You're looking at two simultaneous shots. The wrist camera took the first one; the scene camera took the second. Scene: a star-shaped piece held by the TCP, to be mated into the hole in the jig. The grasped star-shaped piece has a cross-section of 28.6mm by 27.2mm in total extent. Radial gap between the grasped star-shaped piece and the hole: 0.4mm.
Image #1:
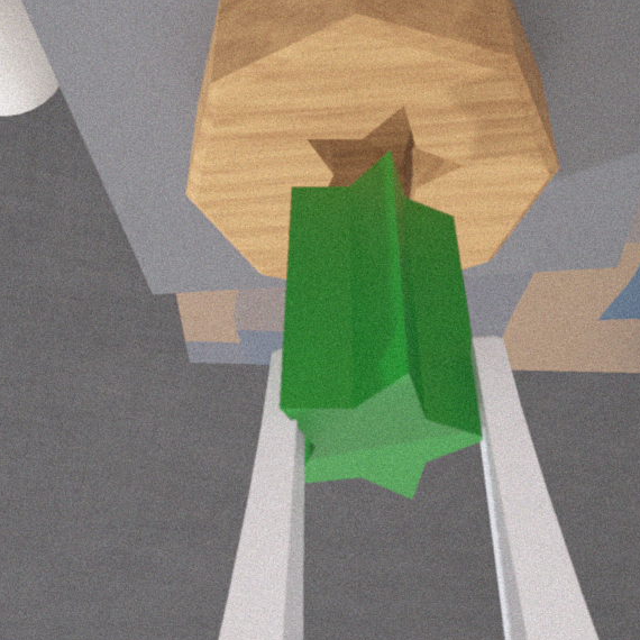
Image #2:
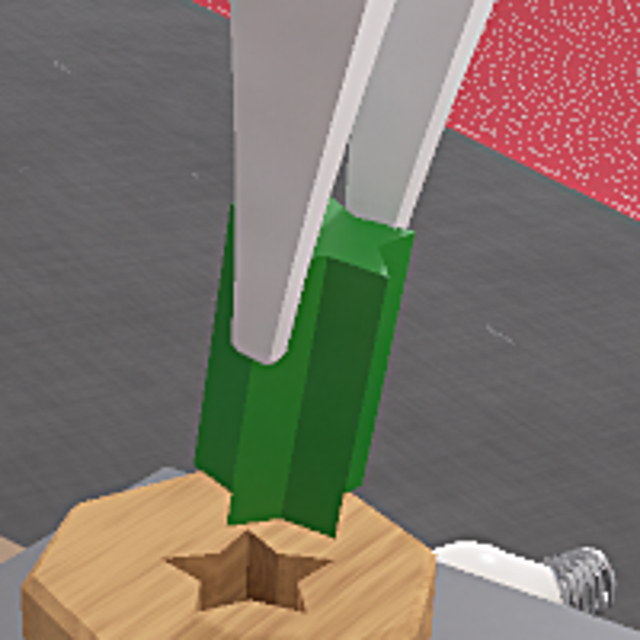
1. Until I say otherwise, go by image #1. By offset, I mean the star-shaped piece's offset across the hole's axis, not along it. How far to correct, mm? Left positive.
-2.6 mm
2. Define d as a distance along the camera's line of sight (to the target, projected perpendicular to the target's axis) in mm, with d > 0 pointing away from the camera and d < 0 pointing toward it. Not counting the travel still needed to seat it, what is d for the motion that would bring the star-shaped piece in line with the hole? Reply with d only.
4.0
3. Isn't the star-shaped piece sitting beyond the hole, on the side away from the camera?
No
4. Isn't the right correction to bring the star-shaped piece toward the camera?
No
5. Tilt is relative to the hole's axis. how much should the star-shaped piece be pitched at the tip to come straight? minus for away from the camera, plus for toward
+9°
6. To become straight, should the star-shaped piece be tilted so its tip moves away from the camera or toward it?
It should be tilted so its tip moves toward the camera.
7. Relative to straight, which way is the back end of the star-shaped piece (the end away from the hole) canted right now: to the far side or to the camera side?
Camera side
